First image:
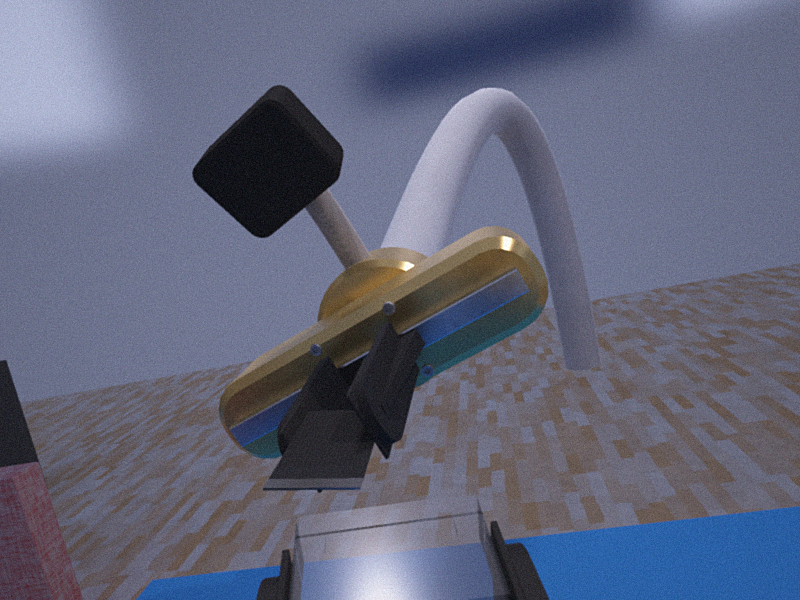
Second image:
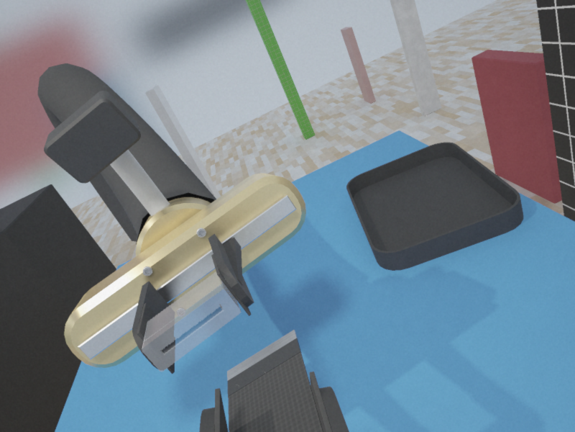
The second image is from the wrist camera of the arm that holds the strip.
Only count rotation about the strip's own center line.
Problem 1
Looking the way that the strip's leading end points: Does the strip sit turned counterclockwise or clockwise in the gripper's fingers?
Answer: Counterclockwise
